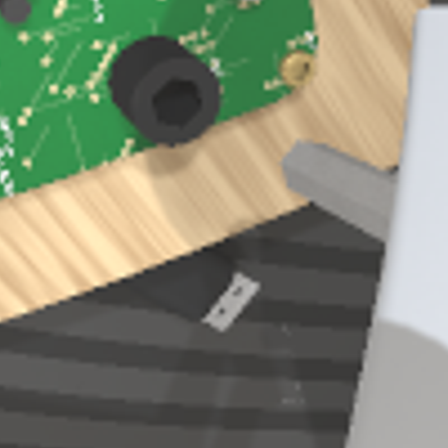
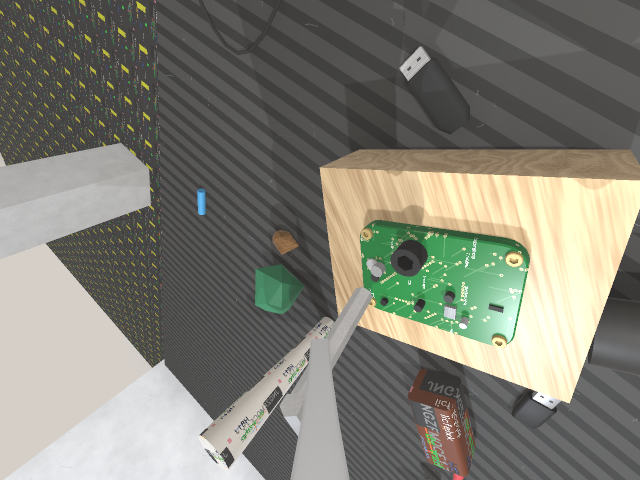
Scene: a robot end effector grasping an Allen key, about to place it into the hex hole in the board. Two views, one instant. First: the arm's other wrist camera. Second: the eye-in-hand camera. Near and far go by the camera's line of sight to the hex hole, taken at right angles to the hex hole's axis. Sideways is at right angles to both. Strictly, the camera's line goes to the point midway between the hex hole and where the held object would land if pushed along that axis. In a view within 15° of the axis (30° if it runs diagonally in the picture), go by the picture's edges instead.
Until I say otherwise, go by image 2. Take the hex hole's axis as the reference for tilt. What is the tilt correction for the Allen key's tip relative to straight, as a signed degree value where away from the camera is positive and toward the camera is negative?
+10°
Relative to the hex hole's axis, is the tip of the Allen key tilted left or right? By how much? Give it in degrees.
8° left
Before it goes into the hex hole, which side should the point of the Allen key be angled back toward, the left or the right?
It should be angled back toward the right.
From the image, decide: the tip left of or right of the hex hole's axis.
Left
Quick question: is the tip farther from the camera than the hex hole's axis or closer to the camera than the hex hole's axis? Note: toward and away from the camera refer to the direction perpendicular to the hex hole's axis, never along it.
Farther
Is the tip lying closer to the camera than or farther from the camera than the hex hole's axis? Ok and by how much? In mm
3.3 mm farther
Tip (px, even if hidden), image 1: (305, 165)
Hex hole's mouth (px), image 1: (177, 102)
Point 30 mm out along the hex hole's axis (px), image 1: (266, 184)
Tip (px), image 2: (364, 292)
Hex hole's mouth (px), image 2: (404, 263)
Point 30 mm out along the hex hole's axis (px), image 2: (377, 298)
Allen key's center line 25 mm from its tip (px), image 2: (336, 340)
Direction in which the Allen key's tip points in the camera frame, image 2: [0.51, -0.62, 0.60]
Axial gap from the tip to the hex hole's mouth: 29.1 mm
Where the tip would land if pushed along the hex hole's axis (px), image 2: (392, 260)
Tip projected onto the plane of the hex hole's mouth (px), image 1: (215, 90)
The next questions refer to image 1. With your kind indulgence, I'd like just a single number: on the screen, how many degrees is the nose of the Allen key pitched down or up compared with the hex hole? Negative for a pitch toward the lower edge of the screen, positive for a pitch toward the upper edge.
-5°
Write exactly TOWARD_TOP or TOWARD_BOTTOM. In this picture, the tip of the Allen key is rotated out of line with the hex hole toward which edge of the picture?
TOWARD_BOTTOM
